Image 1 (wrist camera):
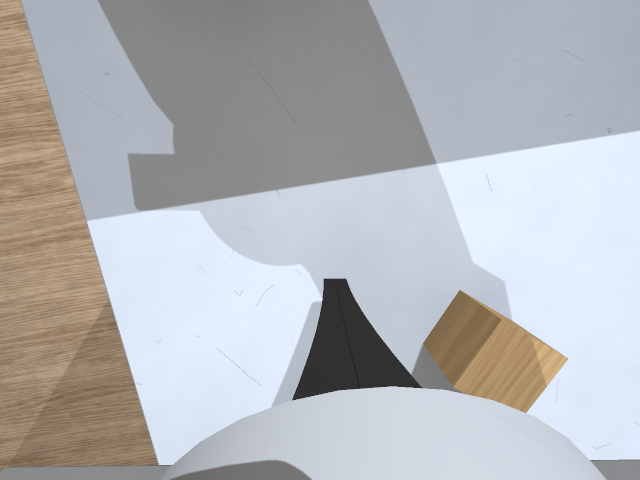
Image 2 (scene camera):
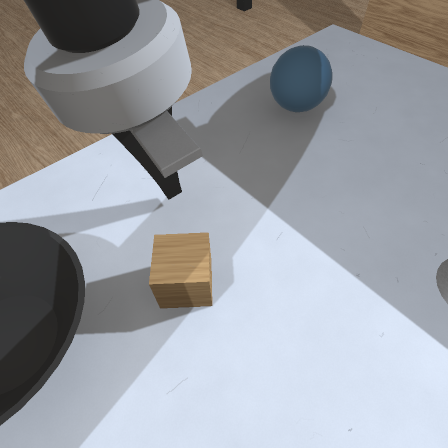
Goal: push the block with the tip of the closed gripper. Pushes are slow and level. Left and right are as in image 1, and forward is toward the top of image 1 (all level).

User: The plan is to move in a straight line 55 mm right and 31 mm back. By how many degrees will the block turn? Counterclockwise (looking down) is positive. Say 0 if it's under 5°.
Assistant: 26
